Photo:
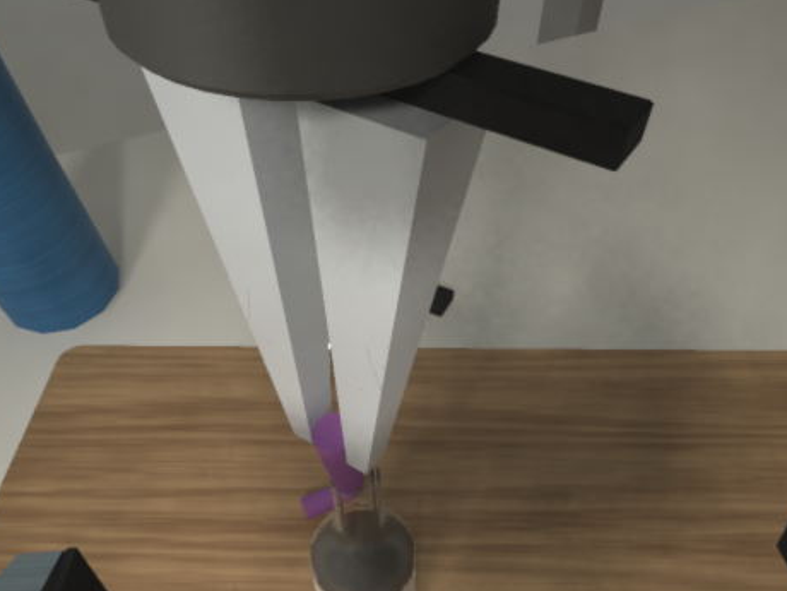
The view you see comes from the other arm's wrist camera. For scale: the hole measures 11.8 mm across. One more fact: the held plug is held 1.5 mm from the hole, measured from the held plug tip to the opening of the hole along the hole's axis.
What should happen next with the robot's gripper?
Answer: Tilt the held plug's upper end 5.8° right and 2.8° away from the camera, pivoting on its tip. Shift the held plug 2 mm right and 3 mm away from the camera. Then push it straight in.
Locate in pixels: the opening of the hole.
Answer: x=355, y=474
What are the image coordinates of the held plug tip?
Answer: x=348, y=479
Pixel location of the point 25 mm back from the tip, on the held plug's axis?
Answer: x=334, y=436
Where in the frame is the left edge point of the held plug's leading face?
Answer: x=334, y=482
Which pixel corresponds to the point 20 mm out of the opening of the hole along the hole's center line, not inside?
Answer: x=351, y=436
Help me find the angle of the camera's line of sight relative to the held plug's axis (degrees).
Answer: 30.0°
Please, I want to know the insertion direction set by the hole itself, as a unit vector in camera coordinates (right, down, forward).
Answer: [0.01, 0.62, 0.79]
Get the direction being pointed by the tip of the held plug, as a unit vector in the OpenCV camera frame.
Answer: [0.10, 0.56, 0.82]
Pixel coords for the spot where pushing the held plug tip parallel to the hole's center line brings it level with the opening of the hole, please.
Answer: x=349, y=482
